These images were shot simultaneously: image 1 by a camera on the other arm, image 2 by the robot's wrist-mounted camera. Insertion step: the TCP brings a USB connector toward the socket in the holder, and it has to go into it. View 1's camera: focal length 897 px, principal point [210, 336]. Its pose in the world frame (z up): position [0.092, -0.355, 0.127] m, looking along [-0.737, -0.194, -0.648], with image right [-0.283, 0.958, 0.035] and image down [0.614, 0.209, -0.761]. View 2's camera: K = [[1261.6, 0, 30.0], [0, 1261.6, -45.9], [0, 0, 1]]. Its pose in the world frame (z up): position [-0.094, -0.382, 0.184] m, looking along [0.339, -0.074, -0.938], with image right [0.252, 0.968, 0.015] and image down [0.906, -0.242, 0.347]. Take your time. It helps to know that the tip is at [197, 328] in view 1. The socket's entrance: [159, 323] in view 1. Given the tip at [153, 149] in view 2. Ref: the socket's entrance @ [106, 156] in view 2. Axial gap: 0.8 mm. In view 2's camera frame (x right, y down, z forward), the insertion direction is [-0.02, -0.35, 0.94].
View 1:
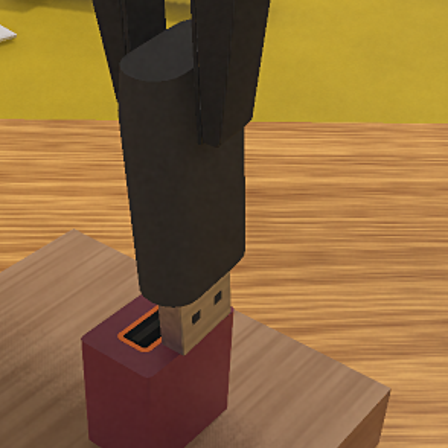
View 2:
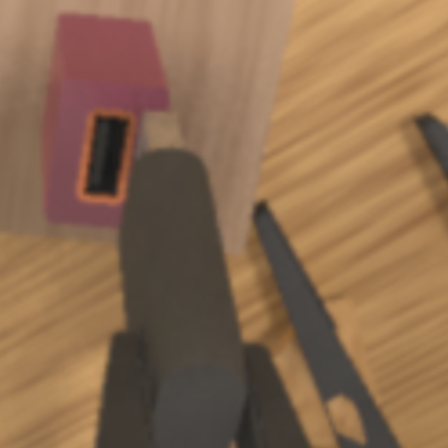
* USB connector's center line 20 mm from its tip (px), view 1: [190, 226]
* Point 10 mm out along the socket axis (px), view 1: [159, 272]
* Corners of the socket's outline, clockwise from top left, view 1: [121, 336], [172, 299], [195, 310], [145, 349]
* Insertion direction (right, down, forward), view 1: [-0.04, 0.76, 0.65]
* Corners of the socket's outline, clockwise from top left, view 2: [94, 113], [130, 117], [117, 198], [82, 195]
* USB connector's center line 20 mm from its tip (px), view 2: [167, 249]
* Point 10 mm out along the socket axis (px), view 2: [112, 196]
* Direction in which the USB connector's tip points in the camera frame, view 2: [0.00, -0.45, 0.89]
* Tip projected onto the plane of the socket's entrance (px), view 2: [152, 146]
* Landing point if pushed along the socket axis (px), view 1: [197, 332]
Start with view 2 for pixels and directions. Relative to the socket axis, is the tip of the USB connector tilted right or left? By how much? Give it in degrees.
2° right
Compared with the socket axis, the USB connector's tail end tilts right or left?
Left
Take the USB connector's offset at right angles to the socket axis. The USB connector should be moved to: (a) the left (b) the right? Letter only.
a
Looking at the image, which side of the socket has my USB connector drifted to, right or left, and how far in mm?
Right, 6.2 mm
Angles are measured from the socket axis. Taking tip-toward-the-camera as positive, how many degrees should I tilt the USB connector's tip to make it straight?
-6 degrees
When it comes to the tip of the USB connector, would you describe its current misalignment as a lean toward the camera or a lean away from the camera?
Toward
